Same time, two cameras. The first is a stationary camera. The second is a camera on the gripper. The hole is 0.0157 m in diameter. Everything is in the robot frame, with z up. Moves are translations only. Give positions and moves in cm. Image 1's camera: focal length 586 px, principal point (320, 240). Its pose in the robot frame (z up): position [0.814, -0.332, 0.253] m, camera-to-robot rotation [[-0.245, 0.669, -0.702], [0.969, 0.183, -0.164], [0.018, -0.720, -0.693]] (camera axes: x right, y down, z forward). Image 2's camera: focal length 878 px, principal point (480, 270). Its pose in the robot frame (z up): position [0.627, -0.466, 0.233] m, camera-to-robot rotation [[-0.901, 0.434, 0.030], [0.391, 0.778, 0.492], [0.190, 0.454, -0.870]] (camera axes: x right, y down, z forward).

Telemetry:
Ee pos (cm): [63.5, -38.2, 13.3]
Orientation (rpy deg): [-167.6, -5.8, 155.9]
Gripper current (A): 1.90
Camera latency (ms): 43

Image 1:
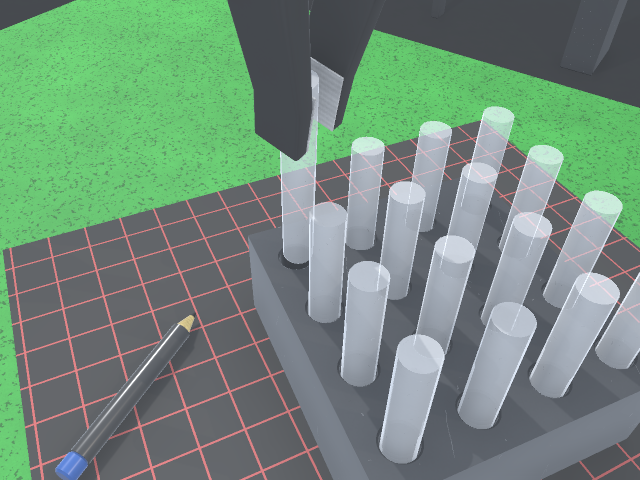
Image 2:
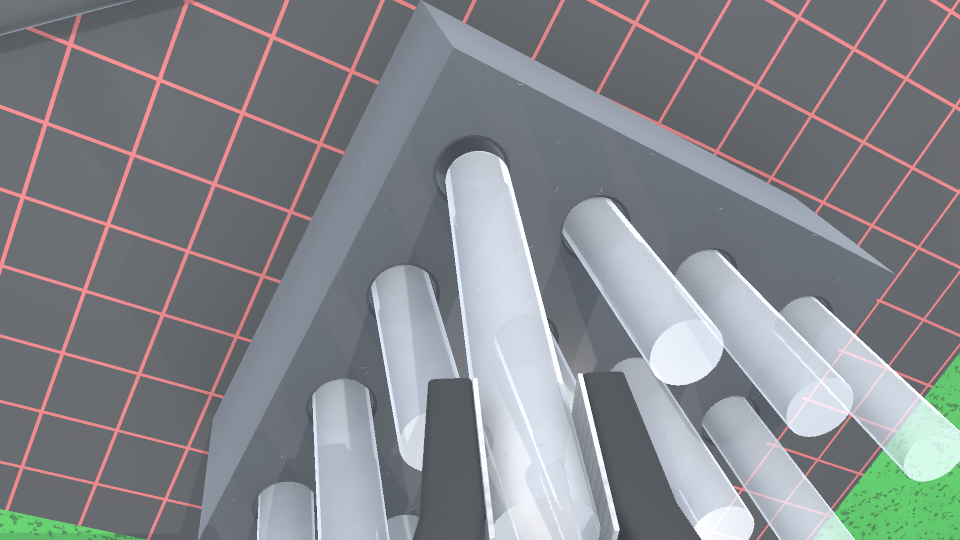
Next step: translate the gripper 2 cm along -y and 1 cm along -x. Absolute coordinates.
[62.5, -40.2, 13.3]
